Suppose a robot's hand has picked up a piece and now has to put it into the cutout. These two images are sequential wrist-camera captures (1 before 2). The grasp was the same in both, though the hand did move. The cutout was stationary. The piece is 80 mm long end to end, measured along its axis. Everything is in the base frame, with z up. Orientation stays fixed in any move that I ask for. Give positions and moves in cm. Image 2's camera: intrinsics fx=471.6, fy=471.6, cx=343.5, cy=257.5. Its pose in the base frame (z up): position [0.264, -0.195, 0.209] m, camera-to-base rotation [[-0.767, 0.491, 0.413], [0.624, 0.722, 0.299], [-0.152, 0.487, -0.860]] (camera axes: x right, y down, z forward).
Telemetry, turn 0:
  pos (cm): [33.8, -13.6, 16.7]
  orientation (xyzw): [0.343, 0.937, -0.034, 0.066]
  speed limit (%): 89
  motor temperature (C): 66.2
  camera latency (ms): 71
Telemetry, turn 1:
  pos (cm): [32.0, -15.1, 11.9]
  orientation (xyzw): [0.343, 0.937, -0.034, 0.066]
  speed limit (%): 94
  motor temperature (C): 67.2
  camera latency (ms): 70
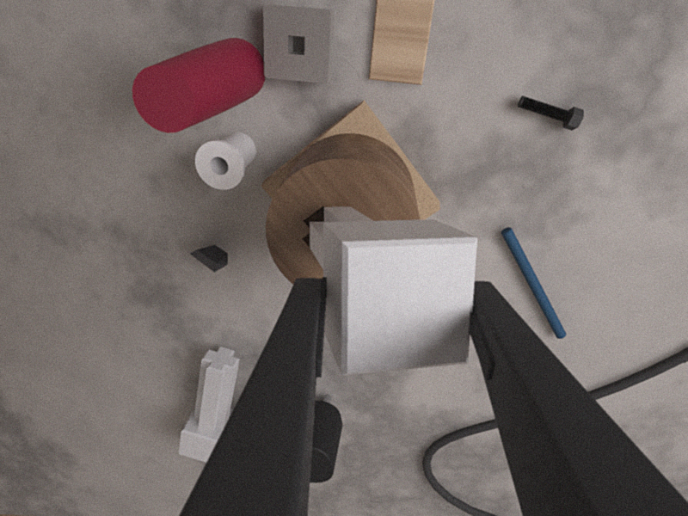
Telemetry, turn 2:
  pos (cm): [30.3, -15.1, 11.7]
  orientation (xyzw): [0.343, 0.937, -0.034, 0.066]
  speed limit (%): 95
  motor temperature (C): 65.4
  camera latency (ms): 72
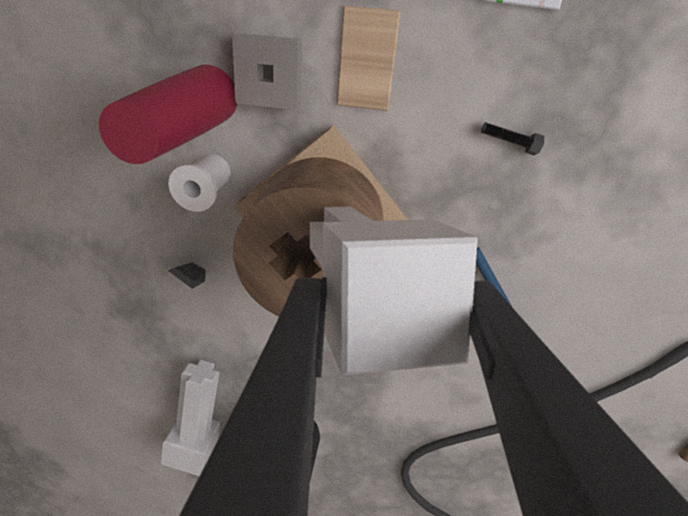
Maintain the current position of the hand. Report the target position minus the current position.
[0.0, 0.0, 0.0]
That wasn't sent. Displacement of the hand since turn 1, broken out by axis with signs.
[-1.7, 0.0, -0.2]
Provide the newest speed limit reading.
95%
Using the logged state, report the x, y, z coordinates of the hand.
[30.3, -15.1, 11.7]
